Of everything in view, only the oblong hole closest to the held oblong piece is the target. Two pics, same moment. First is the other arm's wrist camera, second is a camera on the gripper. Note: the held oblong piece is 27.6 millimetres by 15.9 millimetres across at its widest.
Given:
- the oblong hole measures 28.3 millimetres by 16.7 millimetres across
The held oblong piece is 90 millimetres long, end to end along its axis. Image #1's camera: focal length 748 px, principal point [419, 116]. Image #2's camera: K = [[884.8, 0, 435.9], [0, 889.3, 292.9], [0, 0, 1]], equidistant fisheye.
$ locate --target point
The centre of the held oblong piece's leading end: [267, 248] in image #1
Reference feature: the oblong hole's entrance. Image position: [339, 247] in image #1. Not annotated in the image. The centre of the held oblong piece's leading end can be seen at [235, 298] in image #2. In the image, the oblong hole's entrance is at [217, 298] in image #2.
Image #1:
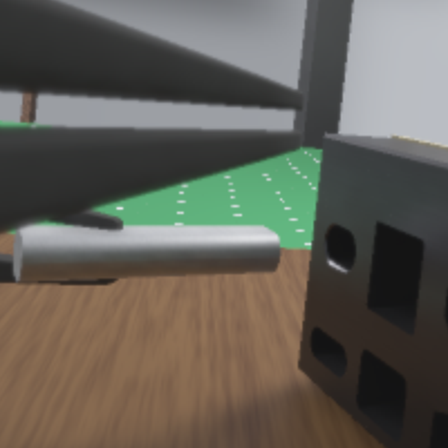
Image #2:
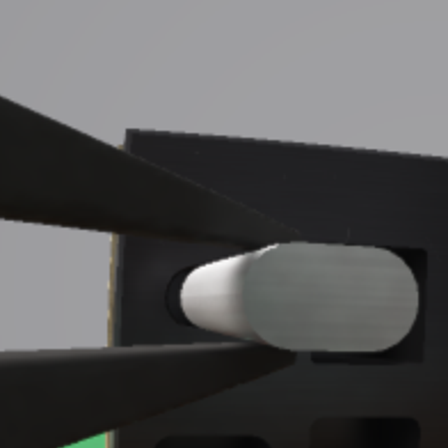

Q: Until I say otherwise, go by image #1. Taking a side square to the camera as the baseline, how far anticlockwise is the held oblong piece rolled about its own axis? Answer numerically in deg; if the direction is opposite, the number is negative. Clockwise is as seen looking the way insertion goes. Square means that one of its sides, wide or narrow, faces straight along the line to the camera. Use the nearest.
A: -14
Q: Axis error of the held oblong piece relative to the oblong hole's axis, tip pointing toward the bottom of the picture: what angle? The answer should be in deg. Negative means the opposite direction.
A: 0
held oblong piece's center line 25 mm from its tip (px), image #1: [206, 250]
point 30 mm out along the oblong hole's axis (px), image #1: [274, 248]
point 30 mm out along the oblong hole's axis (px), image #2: [233, 298]
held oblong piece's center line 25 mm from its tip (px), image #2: [254, 298]
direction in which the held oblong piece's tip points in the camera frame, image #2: [-0.38, 0.01, 0.93]
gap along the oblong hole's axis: 32.9 mm
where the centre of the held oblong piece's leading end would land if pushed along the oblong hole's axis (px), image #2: [217, 298]
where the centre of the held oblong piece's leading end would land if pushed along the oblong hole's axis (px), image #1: [339, 247]
